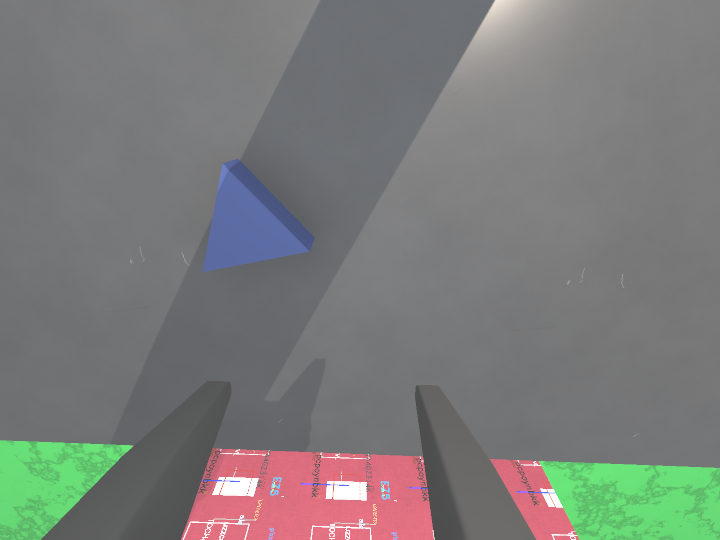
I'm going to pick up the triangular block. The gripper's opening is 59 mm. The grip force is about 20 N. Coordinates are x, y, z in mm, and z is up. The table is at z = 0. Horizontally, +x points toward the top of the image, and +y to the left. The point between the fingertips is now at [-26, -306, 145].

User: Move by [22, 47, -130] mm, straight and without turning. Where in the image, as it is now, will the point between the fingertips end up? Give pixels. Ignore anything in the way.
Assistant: [266, 218]

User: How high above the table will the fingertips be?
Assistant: 16 mm

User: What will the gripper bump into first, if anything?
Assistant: The triangular block
